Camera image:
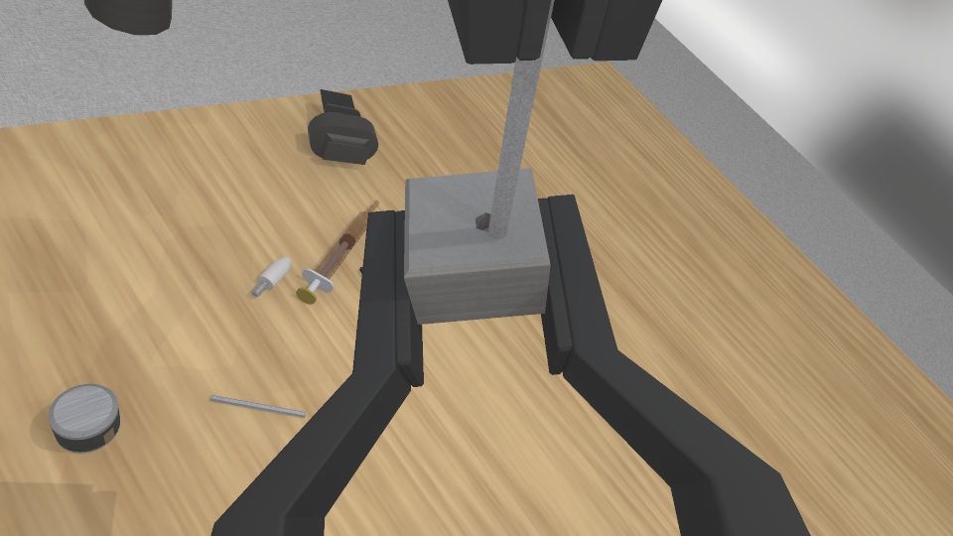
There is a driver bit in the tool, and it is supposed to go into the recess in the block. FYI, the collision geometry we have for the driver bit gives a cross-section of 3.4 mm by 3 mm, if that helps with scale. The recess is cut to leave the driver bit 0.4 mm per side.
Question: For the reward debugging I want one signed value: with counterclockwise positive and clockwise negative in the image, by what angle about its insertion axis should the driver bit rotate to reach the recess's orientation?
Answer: 13°

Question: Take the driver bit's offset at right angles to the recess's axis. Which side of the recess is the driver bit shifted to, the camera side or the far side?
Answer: The camera side, 2.5 mm.

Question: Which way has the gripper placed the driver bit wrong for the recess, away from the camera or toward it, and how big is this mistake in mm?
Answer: Toward the camera, 2.5 mm.

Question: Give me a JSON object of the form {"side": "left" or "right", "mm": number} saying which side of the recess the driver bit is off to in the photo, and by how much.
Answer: {"side": "right", "mm": 1.7}

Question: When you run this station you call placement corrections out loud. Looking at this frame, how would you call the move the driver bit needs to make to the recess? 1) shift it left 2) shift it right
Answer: 1

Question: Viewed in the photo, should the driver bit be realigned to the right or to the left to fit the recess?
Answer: Left

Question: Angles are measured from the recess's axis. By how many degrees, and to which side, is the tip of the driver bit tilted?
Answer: 8° to the left

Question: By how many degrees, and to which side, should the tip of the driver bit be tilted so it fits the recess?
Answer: 8° to the right

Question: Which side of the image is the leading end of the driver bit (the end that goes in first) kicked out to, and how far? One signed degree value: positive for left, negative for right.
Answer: 8°
